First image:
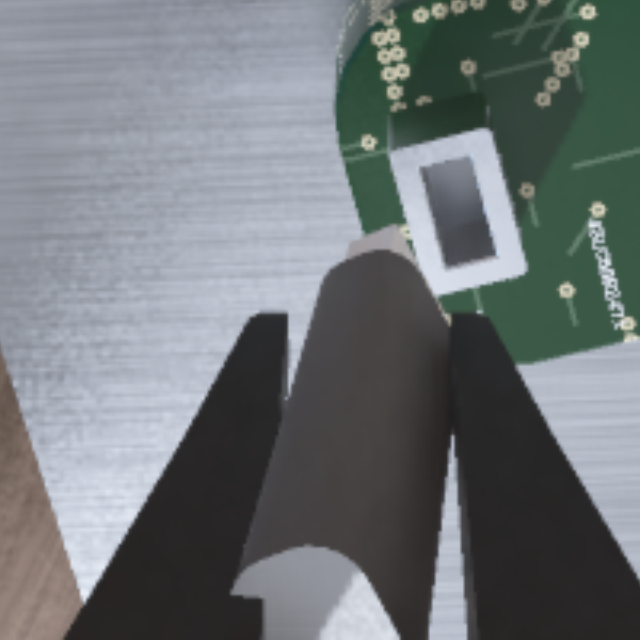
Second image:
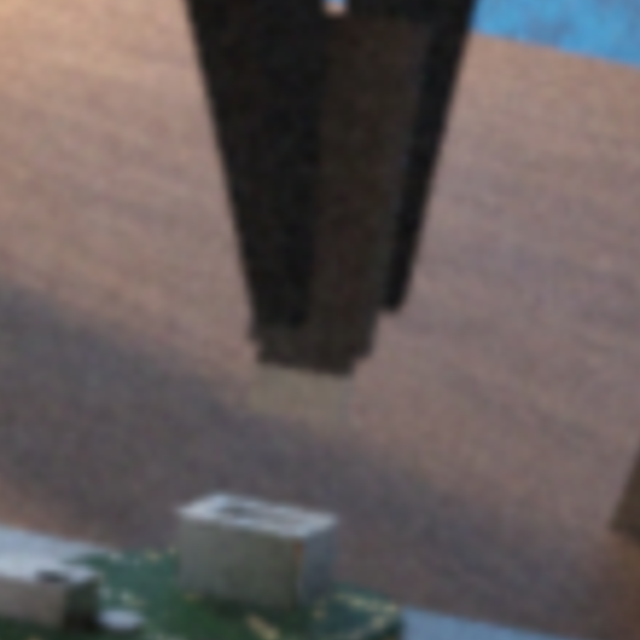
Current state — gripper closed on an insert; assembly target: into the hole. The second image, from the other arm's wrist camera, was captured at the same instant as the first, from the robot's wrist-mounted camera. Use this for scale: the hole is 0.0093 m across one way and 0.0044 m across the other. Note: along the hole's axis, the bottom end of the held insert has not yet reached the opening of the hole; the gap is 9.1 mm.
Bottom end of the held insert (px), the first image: [399, 278]
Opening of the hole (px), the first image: [458, 213]
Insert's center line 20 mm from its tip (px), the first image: [366, 444]
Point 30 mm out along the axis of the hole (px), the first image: [484, 441]
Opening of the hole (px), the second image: [259, 515]
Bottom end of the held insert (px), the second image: [297, 415]
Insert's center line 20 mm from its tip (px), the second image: [332, 205]
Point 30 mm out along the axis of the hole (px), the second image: [286, 201]
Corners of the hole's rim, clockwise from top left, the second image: [206, 511], [227, 503], [312, 519], [291, 527]
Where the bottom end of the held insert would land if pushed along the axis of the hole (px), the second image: [289, 507]
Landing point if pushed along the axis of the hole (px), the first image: [397, 220]
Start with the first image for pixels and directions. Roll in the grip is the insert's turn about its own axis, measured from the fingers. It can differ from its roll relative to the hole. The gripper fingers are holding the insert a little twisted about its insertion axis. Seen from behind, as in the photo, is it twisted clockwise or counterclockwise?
Counterclockwise
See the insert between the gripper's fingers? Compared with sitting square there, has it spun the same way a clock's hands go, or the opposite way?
It has spun the opposite way to a clock's hands, by 27.5°.
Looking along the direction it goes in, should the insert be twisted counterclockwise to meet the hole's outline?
No.
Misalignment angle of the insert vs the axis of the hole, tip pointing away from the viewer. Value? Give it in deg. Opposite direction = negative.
-0.1
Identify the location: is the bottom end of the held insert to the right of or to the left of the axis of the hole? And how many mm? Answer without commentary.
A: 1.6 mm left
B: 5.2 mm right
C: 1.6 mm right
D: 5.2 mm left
D
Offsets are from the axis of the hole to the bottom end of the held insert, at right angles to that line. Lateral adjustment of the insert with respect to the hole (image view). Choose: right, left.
Right
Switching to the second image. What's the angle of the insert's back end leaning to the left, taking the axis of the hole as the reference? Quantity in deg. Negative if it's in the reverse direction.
-4.3
